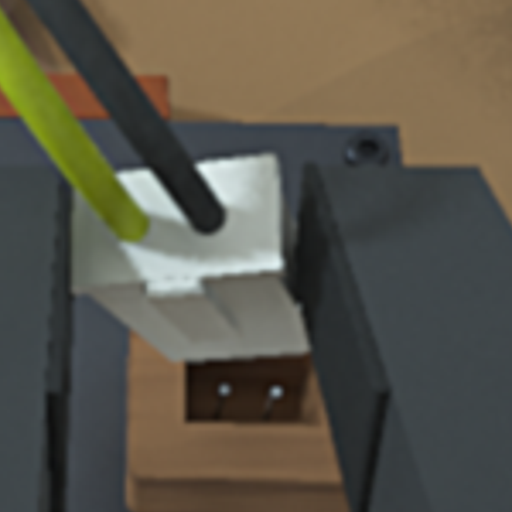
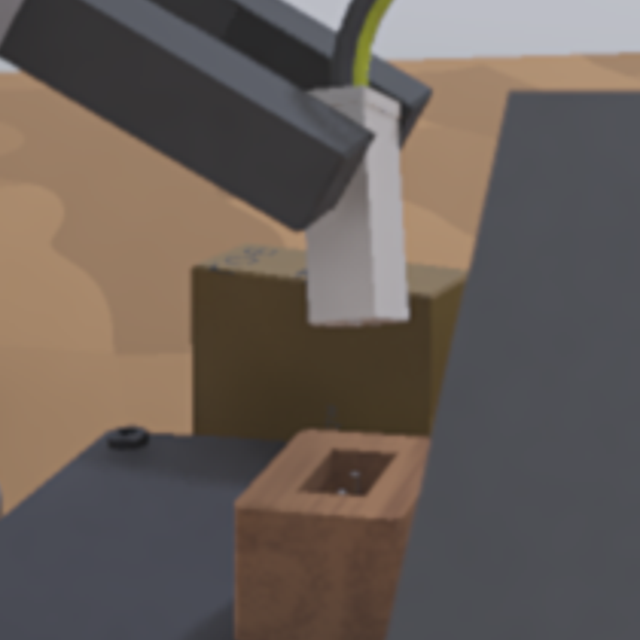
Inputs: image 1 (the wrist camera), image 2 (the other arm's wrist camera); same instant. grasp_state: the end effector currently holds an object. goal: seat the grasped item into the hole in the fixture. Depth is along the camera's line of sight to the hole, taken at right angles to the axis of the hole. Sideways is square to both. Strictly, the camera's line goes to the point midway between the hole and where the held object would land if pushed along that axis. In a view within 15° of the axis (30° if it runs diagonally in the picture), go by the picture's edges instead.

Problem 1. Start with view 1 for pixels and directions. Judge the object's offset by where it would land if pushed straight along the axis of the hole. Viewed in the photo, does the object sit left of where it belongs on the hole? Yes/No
Yes
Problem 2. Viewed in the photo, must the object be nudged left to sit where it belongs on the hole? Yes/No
No
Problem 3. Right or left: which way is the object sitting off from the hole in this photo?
left
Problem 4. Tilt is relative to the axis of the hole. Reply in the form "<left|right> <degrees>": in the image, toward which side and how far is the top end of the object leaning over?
left 14
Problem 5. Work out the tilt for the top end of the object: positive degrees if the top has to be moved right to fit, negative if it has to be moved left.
+14°
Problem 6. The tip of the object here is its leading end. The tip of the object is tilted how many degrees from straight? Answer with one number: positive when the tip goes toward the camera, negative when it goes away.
-14°
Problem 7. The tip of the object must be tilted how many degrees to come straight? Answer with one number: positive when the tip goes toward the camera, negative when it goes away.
+14°
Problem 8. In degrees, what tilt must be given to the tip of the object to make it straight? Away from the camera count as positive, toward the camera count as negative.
-14°
